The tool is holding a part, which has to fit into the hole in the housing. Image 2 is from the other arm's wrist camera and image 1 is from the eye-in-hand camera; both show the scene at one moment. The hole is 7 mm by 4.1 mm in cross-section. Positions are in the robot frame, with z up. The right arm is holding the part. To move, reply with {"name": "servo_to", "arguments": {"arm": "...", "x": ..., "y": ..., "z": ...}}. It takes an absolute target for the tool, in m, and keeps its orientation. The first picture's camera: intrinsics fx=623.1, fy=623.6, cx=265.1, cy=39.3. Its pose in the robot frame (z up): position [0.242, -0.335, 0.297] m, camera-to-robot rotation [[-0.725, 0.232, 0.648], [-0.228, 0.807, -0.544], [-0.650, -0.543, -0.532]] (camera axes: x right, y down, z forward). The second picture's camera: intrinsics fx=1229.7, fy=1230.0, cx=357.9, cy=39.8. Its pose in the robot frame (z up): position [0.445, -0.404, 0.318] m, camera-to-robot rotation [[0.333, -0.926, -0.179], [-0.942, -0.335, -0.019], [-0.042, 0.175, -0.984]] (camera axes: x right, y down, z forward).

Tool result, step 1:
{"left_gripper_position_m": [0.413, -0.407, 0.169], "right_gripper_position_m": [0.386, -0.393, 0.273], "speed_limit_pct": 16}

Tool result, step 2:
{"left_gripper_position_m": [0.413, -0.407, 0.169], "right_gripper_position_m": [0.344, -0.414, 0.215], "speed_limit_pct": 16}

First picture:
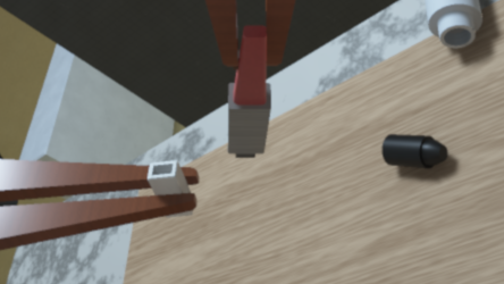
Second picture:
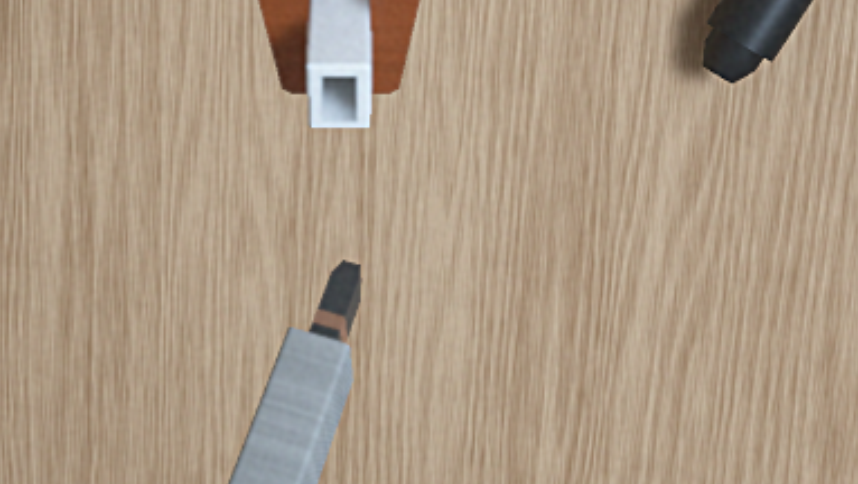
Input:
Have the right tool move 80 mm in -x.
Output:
{"name": "servo_to", "arguments": {"arm": "right", "x": 0.264, "y": -0.414, "z": 0.215}}
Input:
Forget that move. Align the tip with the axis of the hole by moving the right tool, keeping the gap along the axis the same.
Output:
{"name": "servo_to", "arguments": {"arm": "right", "x": 0.367, "y": -0.405, "z": 0.230}}
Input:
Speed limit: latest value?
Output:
16%
